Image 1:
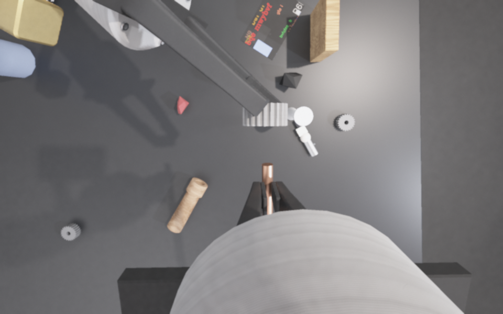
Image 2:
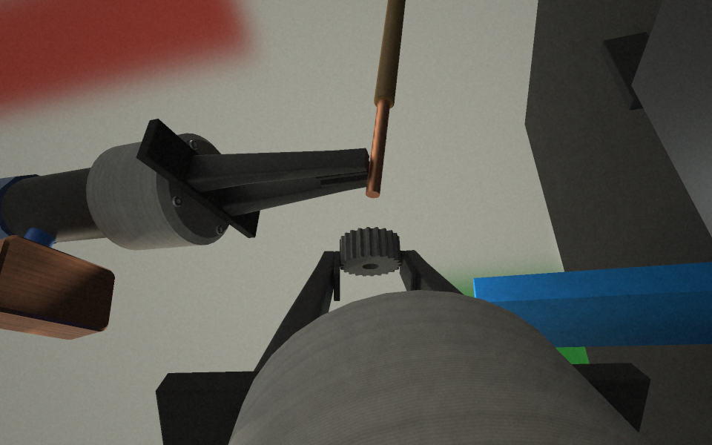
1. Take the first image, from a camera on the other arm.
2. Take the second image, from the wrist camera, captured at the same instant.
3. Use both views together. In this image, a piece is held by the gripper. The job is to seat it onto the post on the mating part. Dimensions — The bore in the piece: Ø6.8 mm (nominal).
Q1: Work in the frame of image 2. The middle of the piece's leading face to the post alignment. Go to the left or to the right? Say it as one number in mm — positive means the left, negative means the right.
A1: 1.1

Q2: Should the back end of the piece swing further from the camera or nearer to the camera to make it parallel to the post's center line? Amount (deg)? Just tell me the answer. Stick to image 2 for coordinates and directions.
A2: 2° further

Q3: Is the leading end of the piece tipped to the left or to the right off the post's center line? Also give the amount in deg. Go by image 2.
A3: 9° left

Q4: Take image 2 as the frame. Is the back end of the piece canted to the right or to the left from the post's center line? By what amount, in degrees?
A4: 9° right

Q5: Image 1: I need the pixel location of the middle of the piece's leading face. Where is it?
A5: (264, 125)

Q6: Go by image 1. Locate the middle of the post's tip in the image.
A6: (267, 164)

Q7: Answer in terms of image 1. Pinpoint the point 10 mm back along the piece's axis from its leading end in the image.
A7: (264, 107)

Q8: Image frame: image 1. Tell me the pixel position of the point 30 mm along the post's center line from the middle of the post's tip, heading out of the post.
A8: (267, 113)

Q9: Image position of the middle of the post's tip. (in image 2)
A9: (372, 194)

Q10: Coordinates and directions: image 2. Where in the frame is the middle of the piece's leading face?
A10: (369, 239)

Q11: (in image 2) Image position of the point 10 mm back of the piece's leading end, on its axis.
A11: (370, 262)

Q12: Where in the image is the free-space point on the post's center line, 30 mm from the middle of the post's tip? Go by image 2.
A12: (364, 256)

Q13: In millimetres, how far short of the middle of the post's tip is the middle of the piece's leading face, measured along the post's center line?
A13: 22.9 mm

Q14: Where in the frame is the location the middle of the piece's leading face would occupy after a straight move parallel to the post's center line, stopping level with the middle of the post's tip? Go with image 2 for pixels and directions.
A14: (375, 193)

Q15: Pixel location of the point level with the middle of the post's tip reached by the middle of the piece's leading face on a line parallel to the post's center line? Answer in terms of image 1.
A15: (265, 163)
